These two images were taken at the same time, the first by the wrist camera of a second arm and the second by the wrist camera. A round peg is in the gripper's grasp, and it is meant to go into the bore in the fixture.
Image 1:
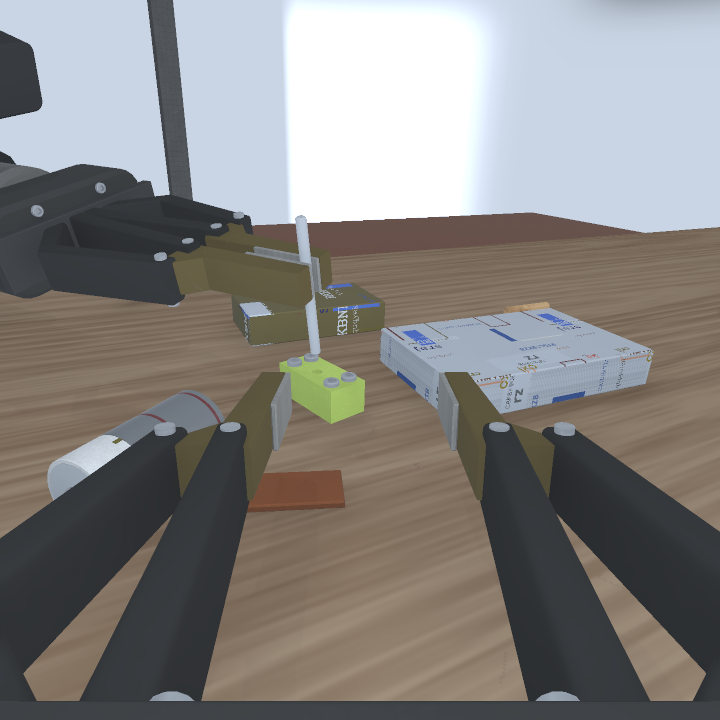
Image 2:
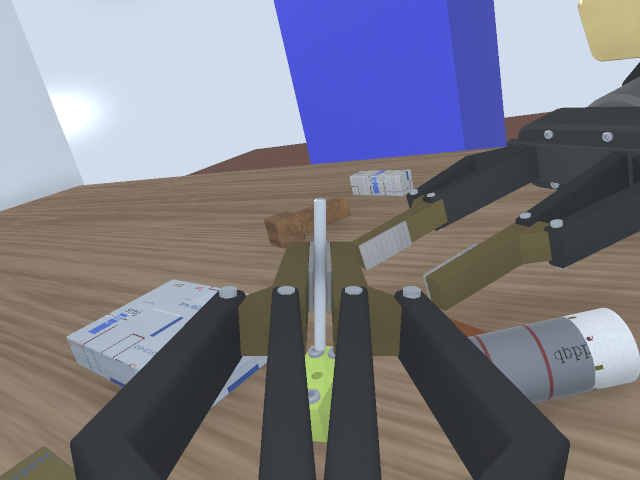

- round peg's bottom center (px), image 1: (315, 353)
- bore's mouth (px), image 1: (317, 371)
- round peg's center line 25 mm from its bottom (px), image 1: (309, 300)
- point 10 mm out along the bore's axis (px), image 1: (317, 350)
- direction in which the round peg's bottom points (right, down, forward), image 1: [0.04, 0.81, 0.59]
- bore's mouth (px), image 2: (317, 375)
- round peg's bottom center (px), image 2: (320, 349)
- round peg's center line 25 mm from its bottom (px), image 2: (320, 289)
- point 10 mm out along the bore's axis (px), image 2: (311, 353)
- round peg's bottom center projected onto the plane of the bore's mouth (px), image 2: (325, 371)
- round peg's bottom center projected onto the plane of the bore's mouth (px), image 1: (316, 375)
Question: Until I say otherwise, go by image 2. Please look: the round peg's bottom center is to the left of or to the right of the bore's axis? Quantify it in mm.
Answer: 3.7 mm right
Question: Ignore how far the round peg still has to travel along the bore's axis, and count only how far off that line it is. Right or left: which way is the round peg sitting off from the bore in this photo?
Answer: right
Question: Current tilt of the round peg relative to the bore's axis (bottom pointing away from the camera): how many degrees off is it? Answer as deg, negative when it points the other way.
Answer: 0
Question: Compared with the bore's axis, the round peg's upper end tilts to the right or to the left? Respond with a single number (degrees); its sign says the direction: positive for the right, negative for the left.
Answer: +13
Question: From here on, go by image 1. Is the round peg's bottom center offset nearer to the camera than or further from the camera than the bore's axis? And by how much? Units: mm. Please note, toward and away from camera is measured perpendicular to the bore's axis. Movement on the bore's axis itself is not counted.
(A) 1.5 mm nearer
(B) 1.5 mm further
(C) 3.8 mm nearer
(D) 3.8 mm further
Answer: C
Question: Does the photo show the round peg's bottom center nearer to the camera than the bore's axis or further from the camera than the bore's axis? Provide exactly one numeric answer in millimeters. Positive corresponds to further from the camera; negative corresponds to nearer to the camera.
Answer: -3.8
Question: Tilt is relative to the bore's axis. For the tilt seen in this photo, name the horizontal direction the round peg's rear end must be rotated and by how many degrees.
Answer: Right, 5°
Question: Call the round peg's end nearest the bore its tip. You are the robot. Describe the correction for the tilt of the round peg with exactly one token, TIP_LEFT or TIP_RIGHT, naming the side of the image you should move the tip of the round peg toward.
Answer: TIP_LEFT
